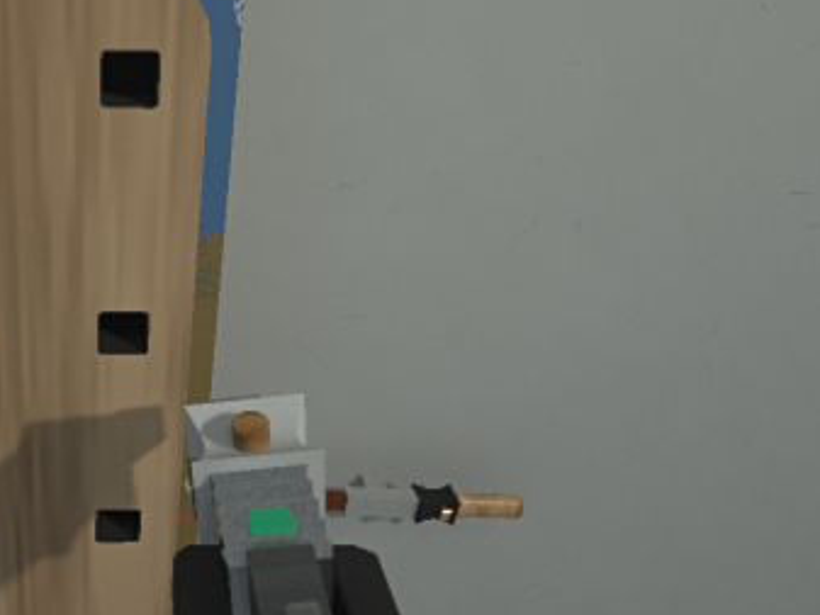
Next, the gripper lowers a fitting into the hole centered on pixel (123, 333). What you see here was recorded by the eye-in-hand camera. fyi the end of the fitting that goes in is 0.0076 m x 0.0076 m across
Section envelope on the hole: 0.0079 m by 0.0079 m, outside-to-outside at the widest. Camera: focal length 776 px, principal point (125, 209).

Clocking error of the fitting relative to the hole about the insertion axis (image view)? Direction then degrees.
CCW 8 deg
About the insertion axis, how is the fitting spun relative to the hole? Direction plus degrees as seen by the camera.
CCW 8°
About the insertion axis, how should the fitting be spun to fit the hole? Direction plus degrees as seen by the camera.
CW 8°
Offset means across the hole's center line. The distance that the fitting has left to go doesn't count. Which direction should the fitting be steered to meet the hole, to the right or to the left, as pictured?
It should be steered to the left.
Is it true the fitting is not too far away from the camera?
No
